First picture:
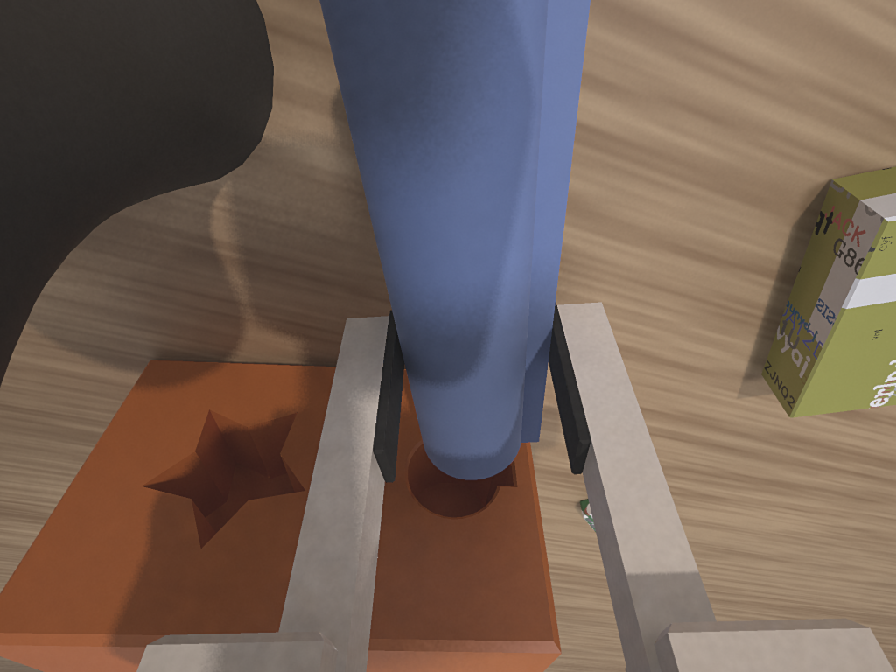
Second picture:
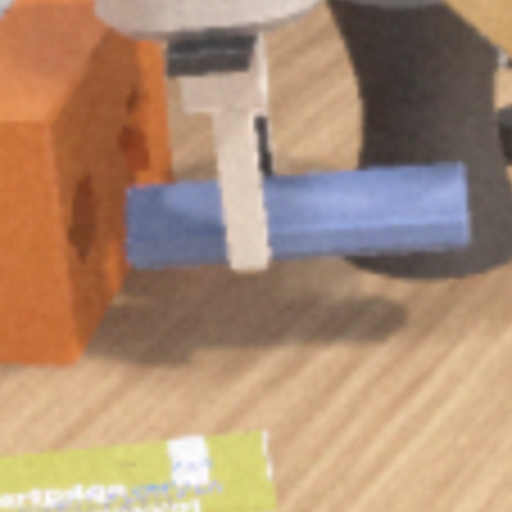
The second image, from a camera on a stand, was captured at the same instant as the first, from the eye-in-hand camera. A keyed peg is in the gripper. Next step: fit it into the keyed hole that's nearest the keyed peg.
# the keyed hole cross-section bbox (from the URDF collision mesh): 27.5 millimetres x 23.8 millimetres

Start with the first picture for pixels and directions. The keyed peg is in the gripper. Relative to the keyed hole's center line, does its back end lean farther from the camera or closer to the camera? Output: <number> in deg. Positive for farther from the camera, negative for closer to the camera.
-3
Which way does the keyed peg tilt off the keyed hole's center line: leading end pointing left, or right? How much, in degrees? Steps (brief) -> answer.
Leading end at (472, 436)
50 mm back along its center line: (458, 271)
If it were straight, that would be at (499, 265)
The difference has a component of 39.8 px left
At about 6.15 px/mm, that's 39.8 / 6.15 = 6.5 mm
Its back end leans asin(6.5 / 50) = 7° that way, so its leading end points right
Final answer: right, 7 degrees
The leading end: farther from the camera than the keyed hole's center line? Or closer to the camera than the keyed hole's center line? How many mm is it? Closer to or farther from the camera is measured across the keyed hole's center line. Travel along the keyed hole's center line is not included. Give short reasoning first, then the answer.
The first picture: leading end at (472, 436), keyed hole at (453, 471)
The second picture: leading end at (132, 228), keyed hole at (85, 217)
Let g be the gap along the axis, d the offset away from the first picture's camera, and s the offset to the right in the first picture
s ≈ 3.4 mm
In the first picture it looks 8.5 mm out along the axis: 0.49 g + 0.87 d - 0.02 s = 8.5
In the second picture it looks 13.1 mm out along the axis: 0.96 g + 0.09 d - 0.27 s = 13.1
Solving: g = 14.4 mm, d = 1.7 mm
Final answer: farther, 1.7 mm
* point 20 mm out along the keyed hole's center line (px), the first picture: (458, 427)
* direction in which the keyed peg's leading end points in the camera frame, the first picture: [0.08, 0.69, 0.72]
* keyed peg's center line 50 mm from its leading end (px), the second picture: (312, 216)
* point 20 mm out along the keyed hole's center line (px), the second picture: (154, 219)
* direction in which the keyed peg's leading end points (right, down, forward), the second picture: [-0.98, 0.06, 0.21]
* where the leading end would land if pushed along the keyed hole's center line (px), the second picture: (82, 227)
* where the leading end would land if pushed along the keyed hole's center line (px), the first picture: (467, 467)
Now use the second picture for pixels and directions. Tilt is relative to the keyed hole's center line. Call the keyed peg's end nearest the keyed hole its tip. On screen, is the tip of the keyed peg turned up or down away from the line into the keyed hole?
down
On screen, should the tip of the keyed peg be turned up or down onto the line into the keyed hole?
up
